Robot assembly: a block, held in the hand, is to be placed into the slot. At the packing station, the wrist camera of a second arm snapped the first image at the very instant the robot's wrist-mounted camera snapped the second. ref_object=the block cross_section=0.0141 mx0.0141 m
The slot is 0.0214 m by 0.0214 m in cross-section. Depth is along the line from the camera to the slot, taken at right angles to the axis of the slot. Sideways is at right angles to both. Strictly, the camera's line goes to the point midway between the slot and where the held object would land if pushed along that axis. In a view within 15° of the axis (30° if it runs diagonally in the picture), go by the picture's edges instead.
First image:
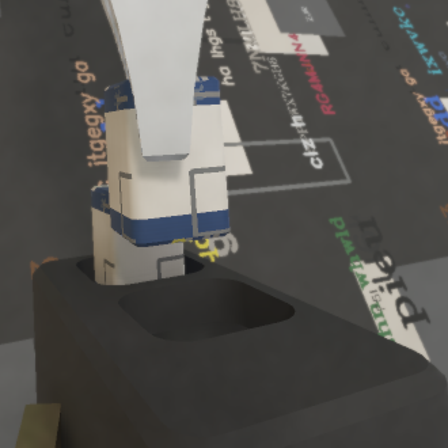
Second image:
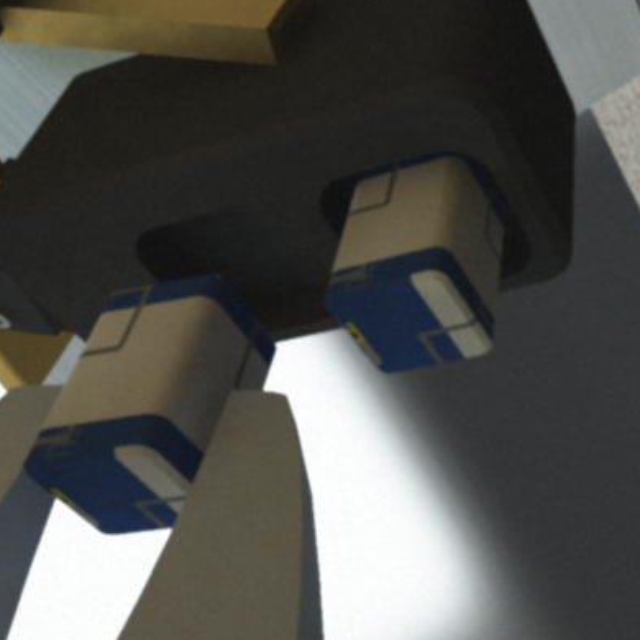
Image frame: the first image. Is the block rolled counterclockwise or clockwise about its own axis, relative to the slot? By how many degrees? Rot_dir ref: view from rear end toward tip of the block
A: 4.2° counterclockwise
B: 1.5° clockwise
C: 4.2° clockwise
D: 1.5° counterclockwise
C

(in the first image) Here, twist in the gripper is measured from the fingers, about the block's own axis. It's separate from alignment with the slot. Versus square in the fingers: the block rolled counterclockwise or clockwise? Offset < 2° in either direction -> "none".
Counterclockwise

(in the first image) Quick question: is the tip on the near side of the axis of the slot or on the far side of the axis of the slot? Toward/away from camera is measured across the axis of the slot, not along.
Near side

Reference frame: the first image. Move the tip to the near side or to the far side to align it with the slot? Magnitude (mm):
Far side, 1 mm

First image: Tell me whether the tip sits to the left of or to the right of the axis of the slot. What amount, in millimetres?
Left, 4 mm

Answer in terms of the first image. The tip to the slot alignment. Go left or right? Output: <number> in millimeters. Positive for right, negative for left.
4
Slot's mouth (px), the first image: (202, 304)
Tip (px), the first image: (167, 232)
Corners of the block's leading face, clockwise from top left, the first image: (113, 229), (191, 220), (229, 235), (138, 248)
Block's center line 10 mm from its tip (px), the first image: (163, 162)
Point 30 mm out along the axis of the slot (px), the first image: (188, 97)
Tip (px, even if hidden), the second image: (198, 320)
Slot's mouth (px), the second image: (242, 276)
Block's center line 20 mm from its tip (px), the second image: (130, 480)
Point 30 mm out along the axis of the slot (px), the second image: (159, 498)
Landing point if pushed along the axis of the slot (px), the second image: (226, 251)
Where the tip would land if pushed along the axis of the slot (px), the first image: (172, 309)

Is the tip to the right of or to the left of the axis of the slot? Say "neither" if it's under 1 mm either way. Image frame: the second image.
Left

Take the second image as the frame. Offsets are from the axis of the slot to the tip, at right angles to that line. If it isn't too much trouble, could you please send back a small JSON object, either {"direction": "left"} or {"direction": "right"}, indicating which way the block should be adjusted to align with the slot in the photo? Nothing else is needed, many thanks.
{"direction": "right"}
